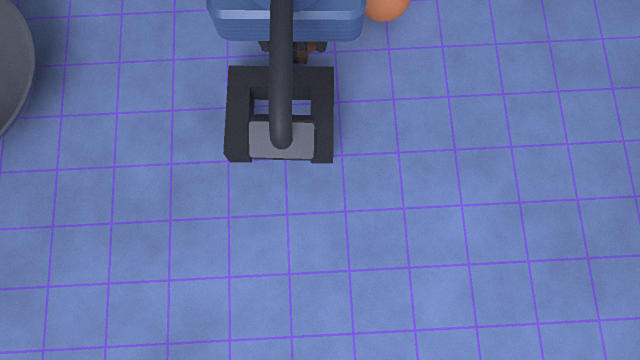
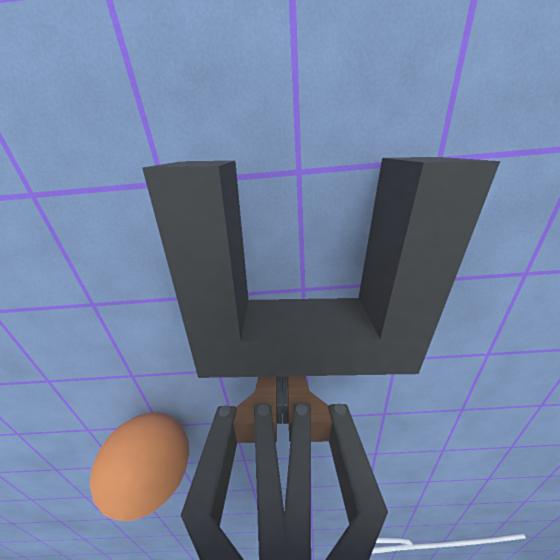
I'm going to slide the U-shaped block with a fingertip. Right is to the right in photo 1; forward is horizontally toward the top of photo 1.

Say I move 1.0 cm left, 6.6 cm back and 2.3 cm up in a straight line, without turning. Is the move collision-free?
No
